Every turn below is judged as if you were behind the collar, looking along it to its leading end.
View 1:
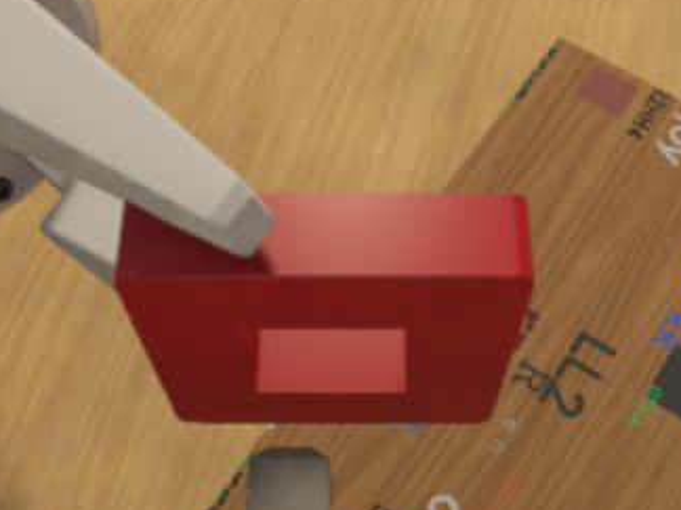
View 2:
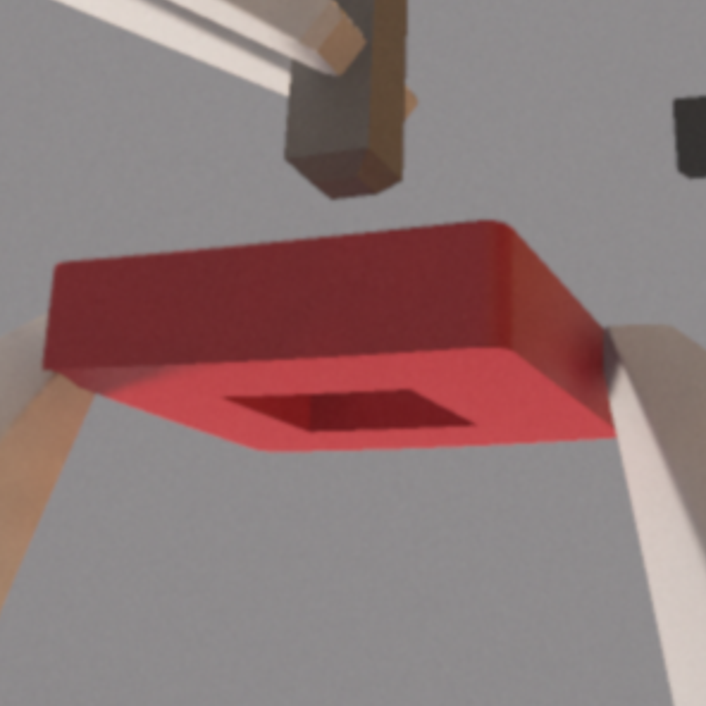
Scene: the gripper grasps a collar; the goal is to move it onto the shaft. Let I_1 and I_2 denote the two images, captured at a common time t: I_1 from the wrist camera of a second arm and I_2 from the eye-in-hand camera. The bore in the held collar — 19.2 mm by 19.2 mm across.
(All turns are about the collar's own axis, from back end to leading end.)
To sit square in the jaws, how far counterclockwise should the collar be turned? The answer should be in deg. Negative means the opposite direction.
-20
